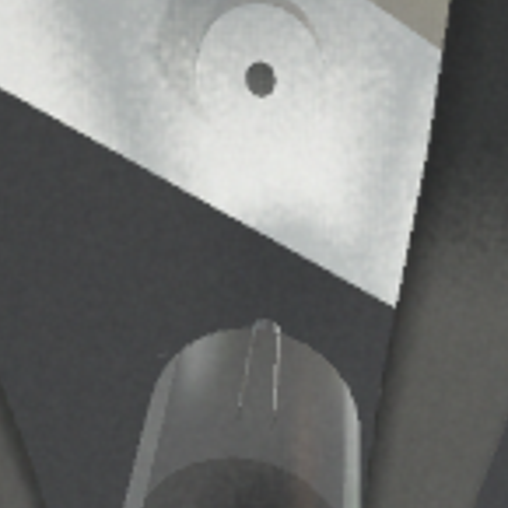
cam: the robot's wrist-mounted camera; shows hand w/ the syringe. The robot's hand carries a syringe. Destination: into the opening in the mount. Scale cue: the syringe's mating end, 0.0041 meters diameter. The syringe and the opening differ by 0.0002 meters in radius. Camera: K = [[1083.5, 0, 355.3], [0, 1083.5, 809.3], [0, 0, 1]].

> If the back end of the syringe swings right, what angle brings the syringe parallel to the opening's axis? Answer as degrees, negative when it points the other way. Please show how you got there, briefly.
Tip at (266, 332)
30 mm back along its center line: (249, 473)
If it were straight, that would be at (269, 496)
The difference has a component of 19.3 px left
At about 10.2 px/mm, that's 19.3 / 10.2 = 1.9 mm
Its back end leans asin(1.9 / 30) = 4° that way, so its tip points right
=> 4
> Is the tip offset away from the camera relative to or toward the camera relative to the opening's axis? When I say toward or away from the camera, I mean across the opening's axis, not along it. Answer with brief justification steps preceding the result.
Tip at (266, 332), opening at (260, 79)
Gap along the axis ≈ 56.8 mm
Pushed straight in, it lands at (262, 124)
Its miss has a component of 44.3 px away from the camera
Scale that way ≈ 7.73 px/mm
Offset = 44.3 / 7.73 = 5.7 mm
=> Away
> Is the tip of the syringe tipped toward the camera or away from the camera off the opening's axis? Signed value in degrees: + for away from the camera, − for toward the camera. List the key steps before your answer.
Tip at (266, 332)
30 mm back along its center line: (249, 473)
If it were straight, that would be at (269, 496)
The difference has a component of 21.8 px toward the camera
At about 8.52 px/mm, that's 21.8 / 8.52 = 2.6 mm
Its back end leans asin(2.6 / 30) = 5° that way, so its tip points away from the camera
=> 5
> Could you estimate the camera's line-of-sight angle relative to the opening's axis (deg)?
19
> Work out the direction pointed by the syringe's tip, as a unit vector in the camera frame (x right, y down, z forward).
[0.00, -0.75, 0.66]
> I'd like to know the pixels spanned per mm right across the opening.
7.0
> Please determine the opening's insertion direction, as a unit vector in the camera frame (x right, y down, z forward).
[-0.06, -0.80, 0.59]
